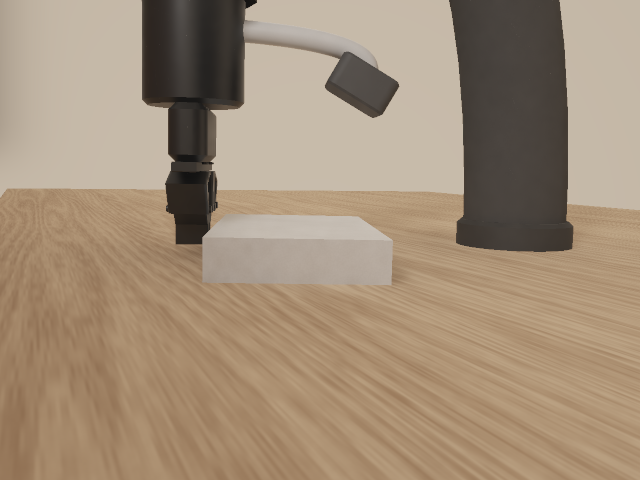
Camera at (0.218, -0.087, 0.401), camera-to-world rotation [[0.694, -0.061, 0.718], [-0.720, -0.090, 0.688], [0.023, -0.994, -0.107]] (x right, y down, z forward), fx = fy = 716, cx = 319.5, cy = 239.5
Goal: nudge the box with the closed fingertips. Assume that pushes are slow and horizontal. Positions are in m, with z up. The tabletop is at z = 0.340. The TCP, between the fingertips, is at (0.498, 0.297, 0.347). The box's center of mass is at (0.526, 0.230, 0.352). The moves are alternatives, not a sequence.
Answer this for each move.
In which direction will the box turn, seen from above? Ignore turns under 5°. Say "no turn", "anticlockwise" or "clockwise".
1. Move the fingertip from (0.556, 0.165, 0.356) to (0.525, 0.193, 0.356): clockwise
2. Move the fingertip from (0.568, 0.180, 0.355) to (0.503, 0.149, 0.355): clockwise
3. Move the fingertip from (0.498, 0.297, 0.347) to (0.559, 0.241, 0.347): clockwise
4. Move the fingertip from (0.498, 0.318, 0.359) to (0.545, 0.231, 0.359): clockwise
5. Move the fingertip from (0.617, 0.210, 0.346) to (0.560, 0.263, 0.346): anticlockwise
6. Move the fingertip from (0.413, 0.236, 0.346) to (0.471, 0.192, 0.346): anticlockwise
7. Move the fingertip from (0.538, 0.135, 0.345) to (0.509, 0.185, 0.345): clockwise
